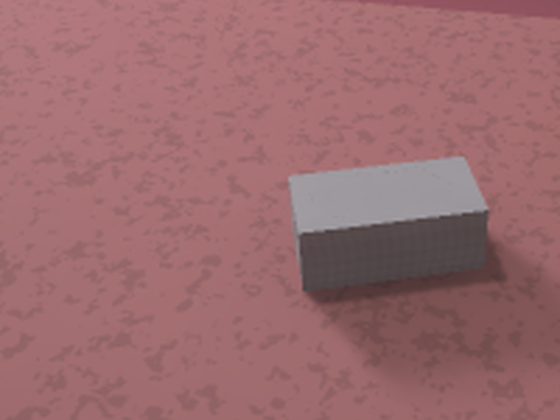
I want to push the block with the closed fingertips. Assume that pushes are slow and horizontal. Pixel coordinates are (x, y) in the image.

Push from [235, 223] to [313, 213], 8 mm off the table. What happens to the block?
It slides, and turns clockwise by about 20° (seen from above).
